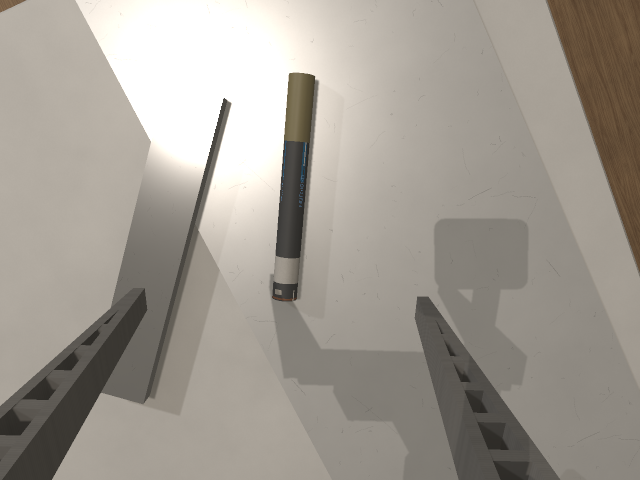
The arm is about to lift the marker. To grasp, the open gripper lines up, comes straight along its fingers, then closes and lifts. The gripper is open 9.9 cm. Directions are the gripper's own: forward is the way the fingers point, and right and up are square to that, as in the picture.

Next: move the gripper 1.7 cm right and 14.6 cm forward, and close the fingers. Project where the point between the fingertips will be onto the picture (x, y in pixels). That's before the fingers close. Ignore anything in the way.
(327, 184)

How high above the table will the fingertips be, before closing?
0.6 cm

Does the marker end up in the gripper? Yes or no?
Yes

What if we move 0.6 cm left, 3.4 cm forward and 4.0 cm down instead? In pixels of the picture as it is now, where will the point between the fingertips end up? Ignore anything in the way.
(274, 340)

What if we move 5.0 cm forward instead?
(289, 246)

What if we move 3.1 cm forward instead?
(286, 265)
